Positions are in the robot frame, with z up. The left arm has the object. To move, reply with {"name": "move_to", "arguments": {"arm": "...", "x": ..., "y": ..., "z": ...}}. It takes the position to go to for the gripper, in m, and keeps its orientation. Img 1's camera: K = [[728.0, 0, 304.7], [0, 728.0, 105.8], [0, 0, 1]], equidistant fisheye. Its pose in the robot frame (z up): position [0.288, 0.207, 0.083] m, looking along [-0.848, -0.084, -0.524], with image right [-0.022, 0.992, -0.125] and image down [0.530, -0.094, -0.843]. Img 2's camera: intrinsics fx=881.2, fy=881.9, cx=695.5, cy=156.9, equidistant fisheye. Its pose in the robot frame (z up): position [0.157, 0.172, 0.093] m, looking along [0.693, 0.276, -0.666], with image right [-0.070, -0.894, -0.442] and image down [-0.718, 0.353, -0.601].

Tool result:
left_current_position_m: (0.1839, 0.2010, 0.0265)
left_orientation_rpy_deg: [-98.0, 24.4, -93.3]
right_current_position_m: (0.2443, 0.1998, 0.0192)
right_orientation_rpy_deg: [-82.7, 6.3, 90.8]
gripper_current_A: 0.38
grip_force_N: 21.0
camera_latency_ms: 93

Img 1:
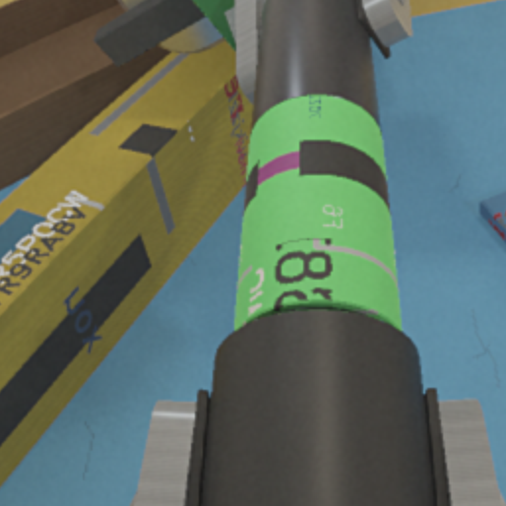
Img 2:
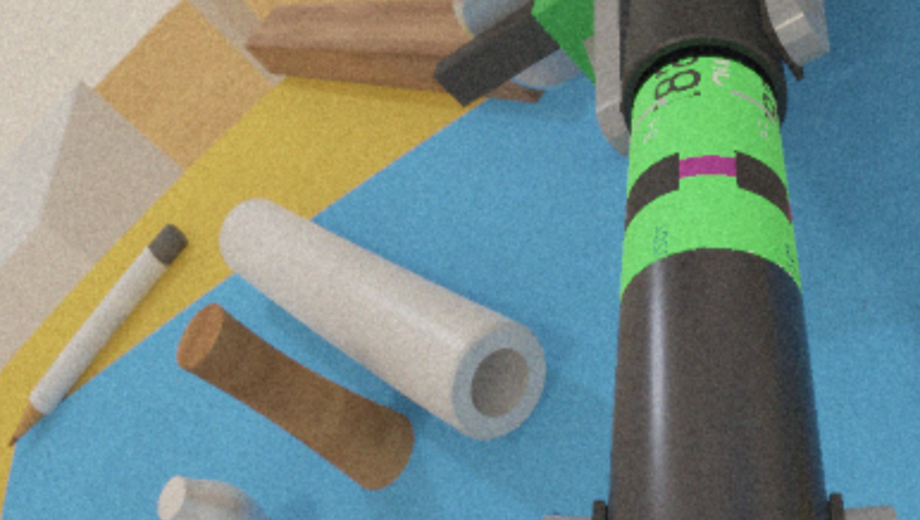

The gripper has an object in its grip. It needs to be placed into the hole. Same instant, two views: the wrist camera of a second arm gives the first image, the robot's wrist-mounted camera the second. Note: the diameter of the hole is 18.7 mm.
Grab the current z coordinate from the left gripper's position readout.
0.0265
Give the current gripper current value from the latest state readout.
0.38 A
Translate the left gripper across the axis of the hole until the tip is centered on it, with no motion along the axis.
{"name": "move_to", "arguments": {"arm": "left", "x": 0.1839, "y": 0.2009, "z": 0.0267}}
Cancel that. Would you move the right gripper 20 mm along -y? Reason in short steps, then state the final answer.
Now at (0.2443, 0.1998, 0.0192)
Move by (0.0000, -0.0200, 0.0000)
x: 0.2443 + 0.0000 = 0.2443
y: 0.1998 - 0.0200 = 0.1798
z: 0.0192 + 0.0000 = 0.0192
So: {"name": "move_to", "arguments": {"arm": "right", "x": 0.2443, "y": 0.1798, "z": 0.0192}}
